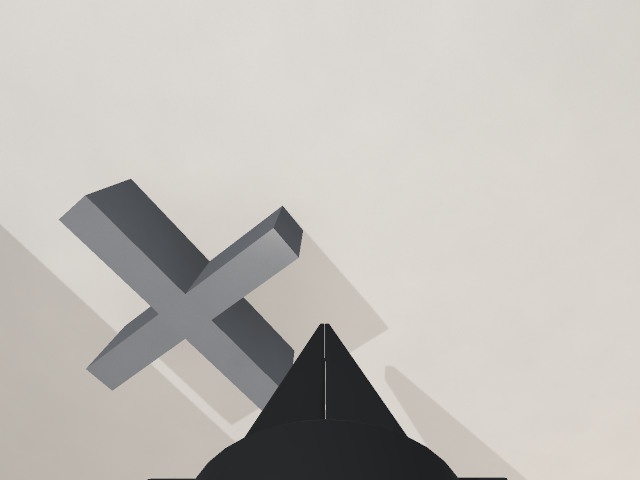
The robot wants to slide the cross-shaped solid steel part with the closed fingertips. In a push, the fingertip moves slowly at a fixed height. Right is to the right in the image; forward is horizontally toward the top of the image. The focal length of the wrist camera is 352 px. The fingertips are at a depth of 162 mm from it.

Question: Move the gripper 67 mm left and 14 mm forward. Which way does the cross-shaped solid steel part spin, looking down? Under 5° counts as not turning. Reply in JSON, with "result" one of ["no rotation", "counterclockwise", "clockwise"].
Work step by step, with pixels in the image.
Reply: The push goes from [324, 332] to [174, 305].
In the image, it goes mostly left.
The center of mass is at [198, 297]. Projected to the push's height, it's at [190, 308].
The push's line passes through the center of mass.
Pushing left, through the center of mass, slides it with almost no turn.
Answer: {"result": "no rotation"}
